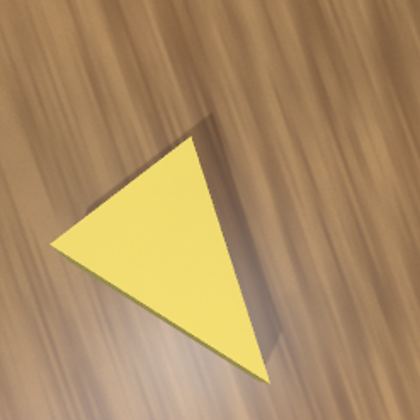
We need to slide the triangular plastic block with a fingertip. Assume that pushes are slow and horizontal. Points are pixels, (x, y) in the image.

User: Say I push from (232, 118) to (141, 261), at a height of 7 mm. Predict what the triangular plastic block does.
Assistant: It slides, and turns counterclockwise by about 60° (seen from above).
